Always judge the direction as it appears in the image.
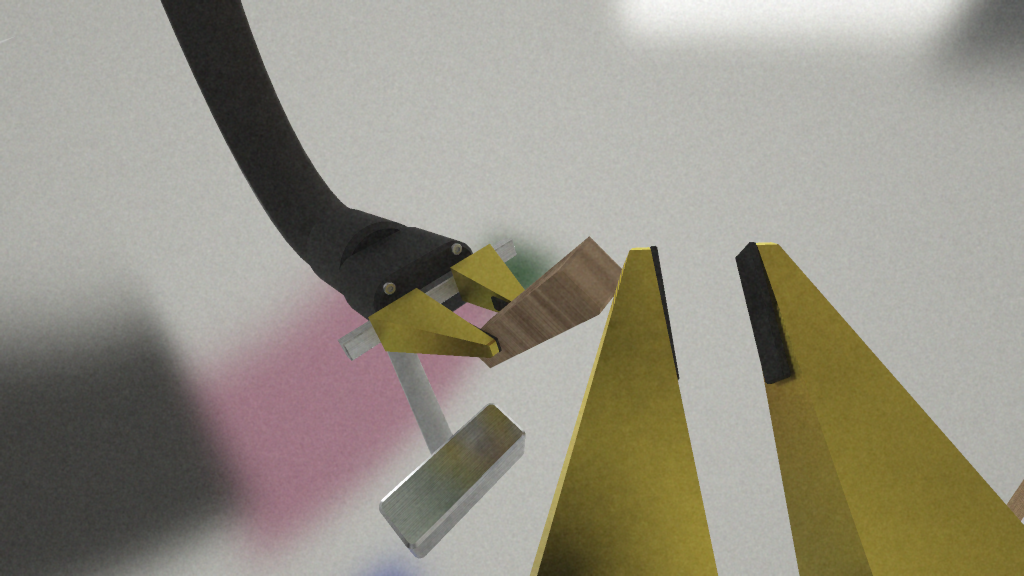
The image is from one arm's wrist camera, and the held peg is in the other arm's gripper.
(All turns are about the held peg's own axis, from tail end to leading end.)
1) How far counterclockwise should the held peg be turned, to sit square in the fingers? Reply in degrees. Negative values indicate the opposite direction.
-11
